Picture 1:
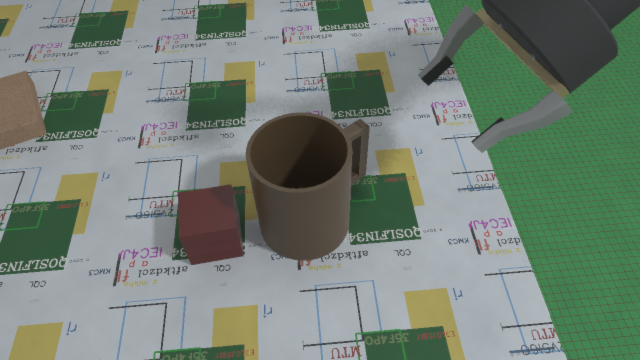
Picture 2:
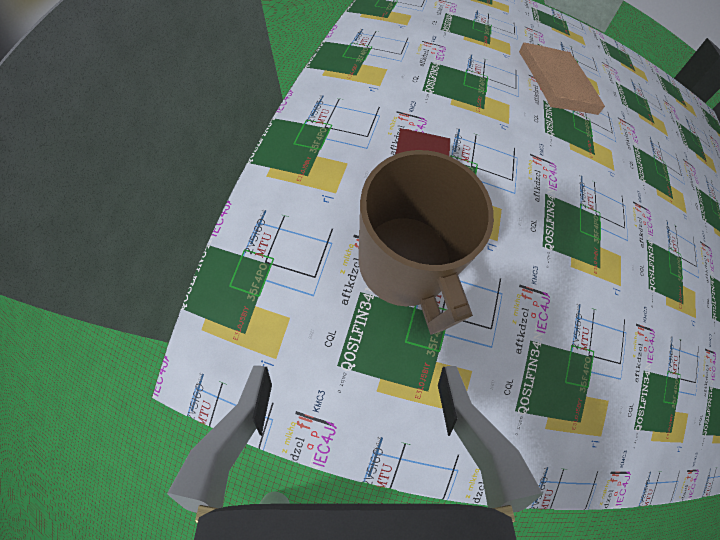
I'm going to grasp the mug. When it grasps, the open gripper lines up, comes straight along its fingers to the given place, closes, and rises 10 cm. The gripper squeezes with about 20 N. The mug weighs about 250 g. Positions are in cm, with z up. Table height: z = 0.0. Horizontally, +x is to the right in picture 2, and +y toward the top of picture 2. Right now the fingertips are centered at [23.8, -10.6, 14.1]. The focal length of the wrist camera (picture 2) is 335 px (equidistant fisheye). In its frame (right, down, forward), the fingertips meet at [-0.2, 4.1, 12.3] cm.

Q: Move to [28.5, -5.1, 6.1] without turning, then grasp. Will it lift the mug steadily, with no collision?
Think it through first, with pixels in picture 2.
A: Open fingertips: [376, 289] and [473, 289]
Their height above the table: 6.1 cm
Way in: clear.
The fingers overlap it by 3.4 cm from their tips.
Width at the pads: 3.5 cm
Once gripped, the pads press on it head-on.
Weight: about 250 g
Center of mass: [416, 248]
The pads can hold that.
Answer: Yes.

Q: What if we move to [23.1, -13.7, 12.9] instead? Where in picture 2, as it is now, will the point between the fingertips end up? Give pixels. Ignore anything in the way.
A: [338, 447]

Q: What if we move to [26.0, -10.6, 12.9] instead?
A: [406, 376]

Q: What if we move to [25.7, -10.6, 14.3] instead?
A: [404, 377]

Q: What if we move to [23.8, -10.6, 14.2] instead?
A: [354, 378]
